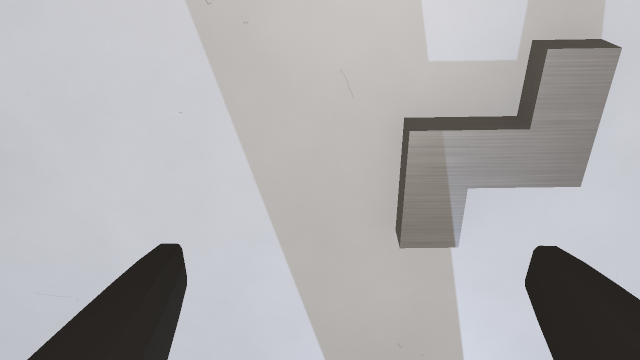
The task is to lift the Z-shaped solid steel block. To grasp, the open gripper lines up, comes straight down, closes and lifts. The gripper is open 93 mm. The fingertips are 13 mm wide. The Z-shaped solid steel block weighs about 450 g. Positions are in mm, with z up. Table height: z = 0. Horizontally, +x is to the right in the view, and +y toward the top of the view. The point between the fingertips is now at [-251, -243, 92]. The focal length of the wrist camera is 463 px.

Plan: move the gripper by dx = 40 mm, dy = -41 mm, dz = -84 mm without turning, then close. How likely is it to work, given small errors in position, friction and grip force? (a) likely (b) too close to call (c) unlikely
a

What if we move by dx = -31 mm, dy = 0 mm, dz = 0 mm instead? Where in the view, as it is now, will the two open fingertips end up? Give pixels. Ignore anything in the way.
[69, 262] and [413, 264]

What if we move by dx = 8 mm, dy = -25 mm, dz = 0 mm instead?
[223, 330] and [536, 332]

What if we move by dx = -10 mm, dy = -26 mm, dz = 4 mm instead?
[160, 340] and [480, 342]
